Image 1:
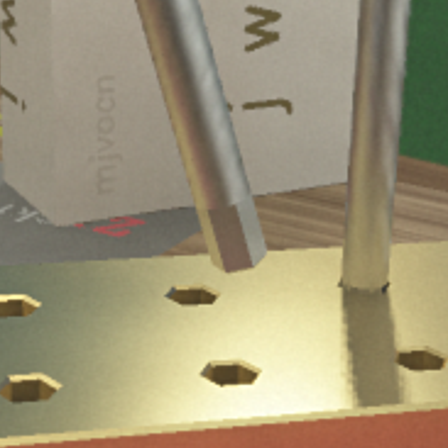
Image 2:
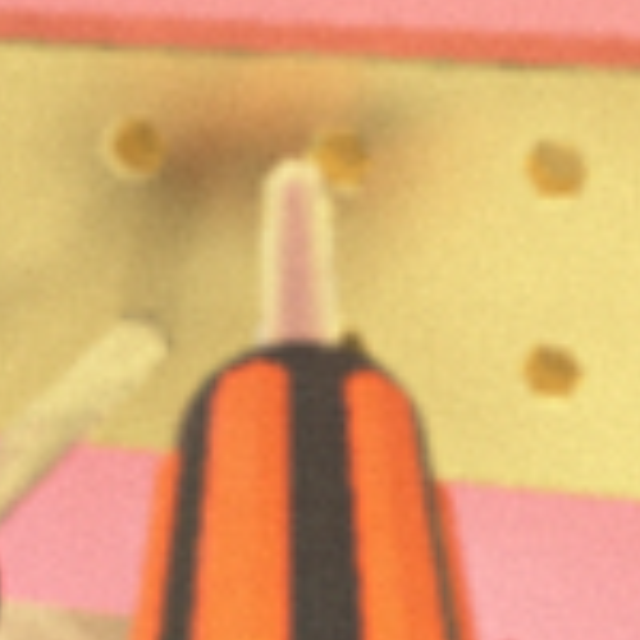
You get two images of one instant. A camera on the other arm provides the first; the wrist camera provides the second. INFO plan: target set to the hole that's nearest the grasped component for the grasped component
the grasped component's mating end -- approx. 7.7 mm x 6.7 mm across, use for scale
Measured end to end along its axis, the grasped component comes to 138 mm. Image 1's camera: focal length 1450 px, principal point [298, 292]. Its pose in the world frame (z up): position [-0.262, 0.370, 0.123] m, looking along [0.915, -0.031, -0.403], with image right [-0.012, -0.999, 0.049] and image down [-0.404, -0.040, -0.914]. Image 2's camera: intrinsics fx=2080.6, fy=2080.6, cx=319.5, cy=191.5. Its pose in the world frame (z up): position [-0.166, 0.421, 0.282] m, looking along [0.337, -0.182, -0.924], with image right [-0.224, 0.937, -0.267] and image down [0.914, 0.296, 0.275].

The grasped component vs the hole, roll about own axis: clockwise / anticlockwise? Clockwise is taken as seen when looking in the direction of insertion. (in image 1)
clockwise

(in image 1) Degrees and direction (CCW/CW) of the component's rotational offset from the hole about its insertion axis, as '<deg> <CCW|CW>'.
14.7 CW

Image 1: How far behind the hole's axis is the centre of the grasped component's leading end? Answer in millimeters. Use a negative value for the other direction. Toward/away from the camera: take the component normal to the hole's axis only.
-1.1

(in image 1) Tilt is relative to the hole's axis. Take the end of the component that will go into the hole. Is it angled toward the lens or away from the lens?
Away from the lens

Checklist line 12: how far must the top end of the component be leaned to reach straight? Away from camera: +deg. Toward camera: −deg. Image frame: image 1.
3.6°
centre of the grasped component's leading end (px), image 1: [240, 261]
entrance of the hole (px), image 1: [230, 372]
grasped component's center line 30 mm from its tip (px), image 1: [182, 56]
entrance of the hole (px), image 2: [338, 160]
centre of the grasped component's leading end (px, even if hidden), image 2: [296, 187]
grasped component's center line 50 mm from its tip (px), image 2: [299, 330]
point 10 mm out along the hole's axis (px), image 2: [318, 181]
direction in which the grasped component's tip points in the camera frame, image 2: [-0.02, -0.29, 0.96]
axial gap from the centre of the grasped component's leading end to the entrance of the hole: 17.5 mm
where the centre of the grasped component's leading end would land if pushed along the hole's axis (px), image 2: [334, 150]
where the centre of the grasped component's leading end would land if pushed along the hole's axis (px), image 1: [236, 376]
